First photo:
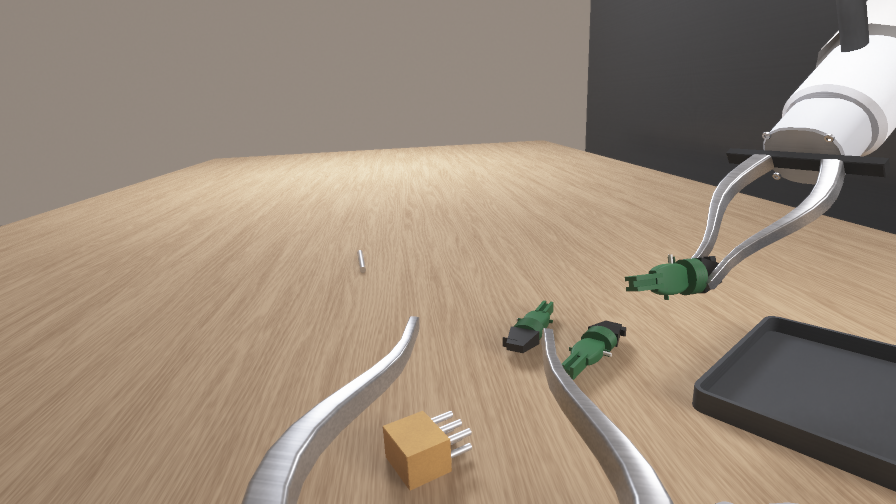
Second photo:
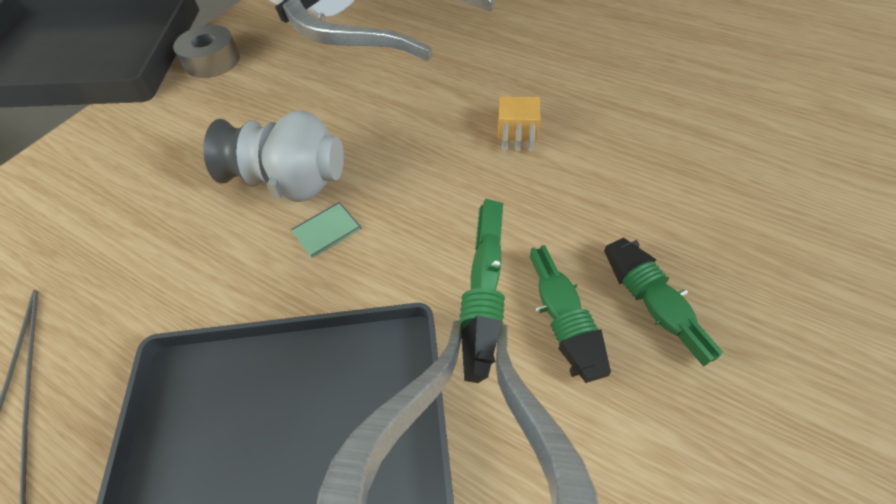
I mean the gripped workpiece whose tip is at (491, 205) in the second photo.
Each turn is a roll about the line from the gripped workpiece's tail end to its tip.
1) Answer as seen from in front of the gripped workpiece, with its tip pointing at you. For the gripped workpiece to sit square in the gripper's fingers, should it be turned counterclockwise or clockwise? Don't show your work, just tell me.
Clockwise
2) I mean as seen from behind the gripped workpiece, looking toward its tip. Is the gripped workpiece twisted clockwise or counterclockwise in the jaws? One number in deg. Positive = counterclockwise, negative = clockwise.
-19
